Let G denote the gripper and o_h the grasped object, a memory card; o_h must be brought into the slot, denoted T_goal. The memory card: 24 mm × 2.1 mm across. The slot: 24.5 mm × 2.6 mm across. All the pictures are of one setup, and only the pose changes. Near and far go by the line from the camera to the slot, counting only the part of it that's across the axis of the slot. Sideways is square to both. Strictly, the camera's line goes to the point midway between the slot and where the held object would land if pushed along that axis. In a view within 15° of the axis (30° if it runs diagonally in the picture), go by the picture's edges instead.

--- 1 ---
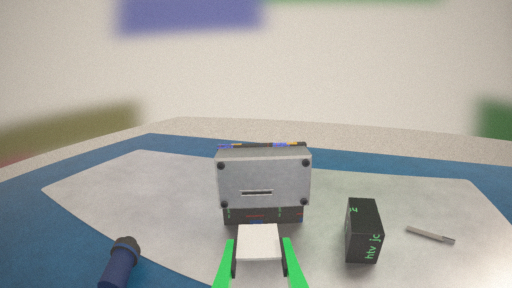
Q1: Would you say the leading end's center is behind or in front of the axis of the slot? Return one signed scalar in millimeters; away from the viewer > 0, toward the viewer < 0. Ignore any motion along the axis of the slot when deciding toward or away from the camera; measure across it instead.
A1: 0.0
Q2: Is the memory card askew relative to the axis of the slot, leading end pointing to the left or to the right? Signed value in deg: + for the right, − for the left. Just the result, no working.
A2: 0
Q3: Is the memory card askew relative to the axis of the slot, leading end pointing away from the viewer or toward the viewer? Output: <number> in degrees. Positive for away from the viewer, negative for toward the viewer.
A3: 0
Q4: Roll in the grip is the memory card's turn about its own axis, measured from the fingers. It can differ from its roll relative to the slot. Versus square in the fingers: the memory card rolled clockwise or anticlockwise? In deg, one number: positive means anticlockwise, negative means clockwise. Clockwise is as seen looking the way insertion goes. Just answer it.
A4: 0
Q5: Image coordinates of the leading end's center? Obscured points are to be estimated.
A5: (257, 225)
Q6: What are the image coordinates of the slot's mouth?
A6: (256, 193)

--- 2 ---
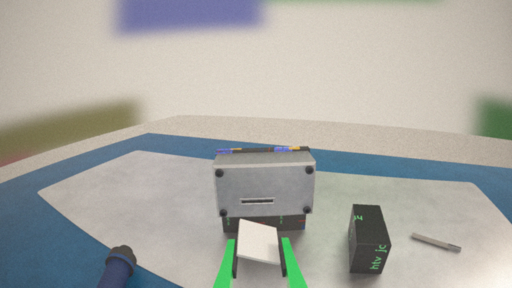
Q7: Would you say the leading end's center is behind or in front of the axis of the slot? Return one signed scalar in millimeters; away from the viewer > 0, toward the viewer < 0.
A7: -2.4
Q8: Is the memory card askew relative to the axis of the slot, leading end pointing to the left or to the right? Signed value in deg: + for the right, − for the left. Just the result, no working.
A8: 0
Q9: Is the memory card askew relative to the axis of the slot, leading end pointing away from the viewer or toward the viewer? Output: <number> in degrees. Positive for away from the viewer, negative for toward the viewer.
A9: -2
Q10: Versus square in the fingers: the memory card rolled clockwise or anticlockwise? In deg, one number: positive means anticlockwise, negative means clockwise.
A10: -20
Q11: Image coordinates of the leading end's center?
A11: (257, 224)
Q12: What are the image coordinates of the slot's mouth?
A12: (257, 201)

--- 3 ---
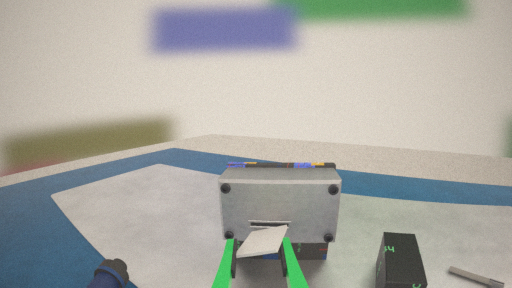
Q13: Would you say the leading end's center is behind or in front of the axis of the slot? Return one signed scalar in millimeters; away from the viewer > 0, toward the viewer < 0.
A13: 2.3
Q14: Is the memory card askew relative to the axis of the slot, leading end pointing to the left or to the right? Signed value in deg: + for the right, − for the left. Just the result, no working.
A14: 10
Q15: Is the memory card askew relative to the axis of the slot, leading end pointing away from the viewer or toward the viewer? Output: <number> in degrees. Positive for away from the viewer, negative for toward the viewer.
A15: 5
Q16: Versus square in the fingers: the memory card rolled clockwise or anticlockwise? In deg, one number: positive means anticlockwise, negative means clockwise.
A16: 16
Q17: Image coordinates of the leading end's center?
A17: (269, 229)
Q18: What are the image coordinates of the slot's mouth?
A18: (269, 225)

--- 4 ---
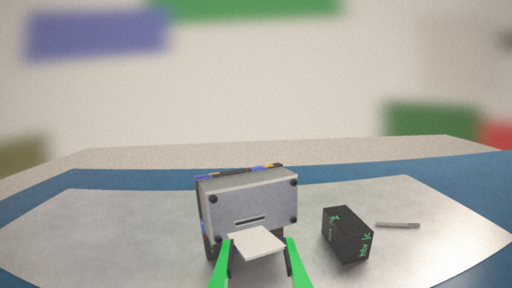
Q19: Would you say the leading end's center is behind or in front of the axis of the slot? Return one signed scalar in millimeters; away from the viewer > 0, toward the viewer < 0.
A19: -17.2
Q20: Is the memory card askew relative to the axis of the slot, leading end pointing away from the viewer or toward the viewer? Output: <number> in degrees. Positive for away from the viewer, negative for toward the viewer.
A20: 5
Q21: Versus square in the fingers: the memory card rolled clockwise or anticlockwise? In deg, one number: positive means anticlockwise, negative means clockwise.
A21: 3
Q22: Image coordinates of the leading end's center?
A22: (244, 231)
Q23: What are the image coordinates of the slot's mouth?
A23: (250, 221)

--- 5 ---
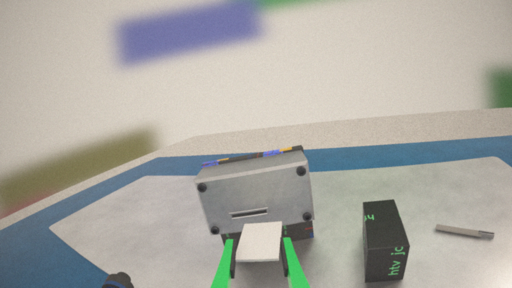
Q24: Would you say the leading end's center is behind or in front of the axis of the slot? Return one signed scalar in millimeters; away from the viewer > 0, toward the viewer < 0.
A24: -1.2
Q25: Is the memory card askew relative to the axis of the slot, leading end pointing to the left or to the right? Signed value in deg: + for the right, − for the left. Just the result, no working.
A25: 6
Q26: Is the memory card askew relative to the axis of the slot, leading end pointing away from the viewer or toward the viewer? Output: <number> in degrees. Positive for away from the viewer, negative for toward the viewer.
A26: -7
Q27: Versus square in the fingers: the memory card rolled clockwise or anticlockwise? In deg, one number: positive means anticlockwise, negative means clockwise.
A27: 9
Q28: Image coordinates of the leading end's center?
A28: (263, 223)
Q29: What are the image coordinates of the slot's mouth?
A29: (248, 214)

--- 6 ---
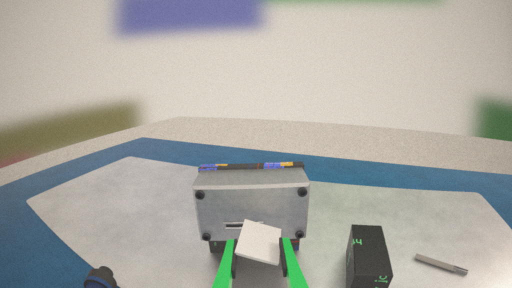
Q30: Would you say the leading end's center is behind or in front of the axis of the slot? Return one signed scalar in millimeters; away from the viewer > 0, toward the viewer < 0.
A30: -7.4
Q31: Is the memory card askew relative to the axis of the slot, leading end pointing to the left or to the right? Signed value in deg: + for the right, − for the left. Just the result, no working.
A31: 8
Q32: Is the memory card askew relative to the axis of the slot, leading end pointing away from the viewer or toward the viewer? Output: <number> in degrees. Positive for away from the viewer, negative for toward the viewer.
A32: -1
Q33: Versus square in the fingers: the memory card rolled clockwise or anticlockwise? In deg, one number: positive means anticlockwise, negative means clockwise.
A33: -17
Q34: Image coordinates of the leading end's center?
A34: (262, 225)
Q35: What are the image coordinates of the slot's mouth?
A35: (243, 226)

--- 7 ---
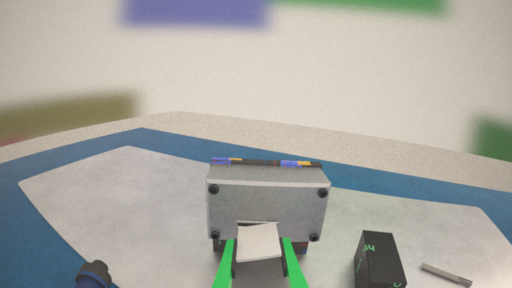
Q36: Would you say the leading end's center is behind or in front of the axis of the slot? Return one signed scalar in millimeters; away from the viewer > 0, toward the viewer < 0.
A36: 0.0
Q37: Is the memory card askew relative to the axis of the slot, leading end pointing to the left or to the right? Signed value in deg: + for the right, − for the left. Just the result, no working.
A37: -1
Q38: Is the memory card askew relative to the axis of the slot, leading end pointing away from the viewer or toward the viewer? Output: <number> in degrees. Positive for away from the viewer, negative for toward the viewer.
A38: 2
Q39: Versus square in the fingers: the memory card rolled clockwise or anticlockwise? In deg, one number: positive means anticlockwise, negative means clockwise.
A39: 8
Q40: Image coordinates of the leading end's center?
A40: (257, 226)
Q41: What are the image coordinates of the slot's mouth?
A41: (257, 225)

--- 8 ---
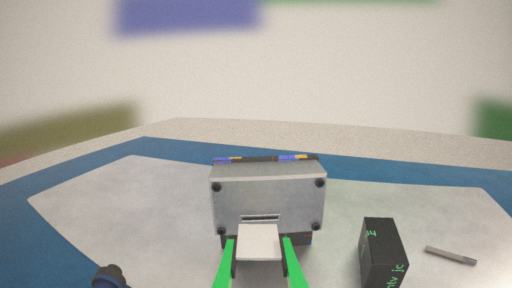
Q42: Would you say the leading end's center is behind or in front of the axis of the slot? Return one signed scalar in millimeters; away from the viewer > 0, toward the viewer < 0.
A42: -1.2
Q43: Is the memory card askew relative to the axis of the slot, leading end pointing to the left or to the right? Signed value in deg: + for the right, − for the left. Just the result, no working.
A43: 1
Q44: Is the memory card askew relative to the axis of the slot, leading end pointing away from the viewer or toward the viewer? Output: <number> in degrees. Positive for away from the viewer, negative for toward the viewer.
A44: 0
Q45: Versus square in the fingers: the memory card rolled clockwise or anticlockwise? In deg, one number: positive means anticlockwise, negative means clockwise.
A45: -3
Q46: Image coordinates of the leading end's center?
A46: (257, 225)
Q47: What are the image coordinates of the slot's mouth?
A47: (260, 218)
